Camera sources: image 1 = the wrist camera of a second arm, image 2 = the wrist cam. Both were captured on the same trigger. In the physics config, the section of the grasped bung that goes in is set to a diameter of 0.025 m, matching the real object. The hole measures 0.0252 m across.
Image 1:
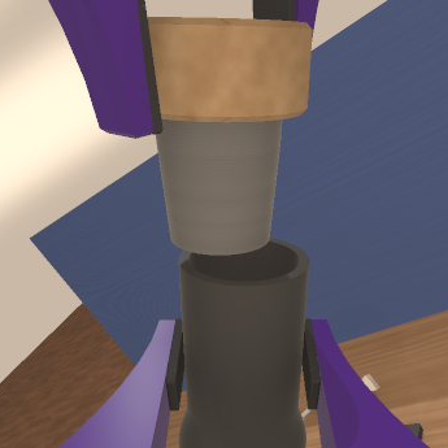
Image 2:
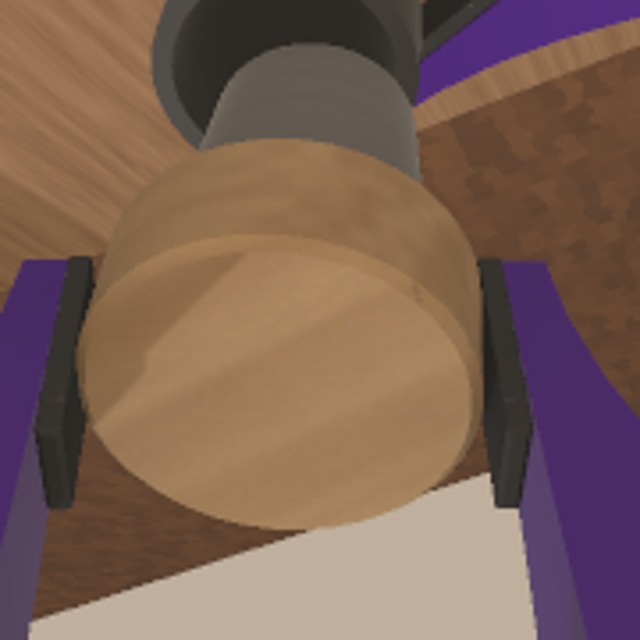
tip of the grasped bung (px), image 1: (220, 236)
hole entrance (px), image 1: (244, 257)
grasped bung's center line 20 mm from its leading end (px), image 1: (219, 143)
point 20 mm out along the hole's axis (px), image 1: (245, 169)
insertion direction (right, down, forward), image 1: [-0.02, 0.88, 0.48]
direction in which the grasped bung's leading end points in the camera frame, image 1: [-0.02, 0.88, 0.48]
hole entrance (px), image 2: (284, 74)
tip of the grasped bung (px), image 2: (315, 130)
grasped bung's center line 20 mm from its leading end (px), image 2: (298, 245)
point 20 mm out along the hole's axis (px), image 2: (264, 181)
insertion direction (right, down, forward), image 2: [0.08, -0.61, 0.79]
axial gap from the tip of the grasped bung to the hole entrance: 5.2 mm
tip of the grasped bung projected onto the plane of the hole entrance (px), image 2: (318, 105)
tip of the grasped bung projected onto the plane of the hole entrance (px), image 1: (220, 258)
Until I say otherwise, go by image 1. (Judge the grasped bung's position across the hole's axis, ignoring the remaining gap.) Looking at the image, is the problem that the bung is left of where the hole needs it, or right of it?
It's left of it.
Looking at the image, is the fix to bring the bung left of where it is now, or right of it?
The fix is to bring it right.
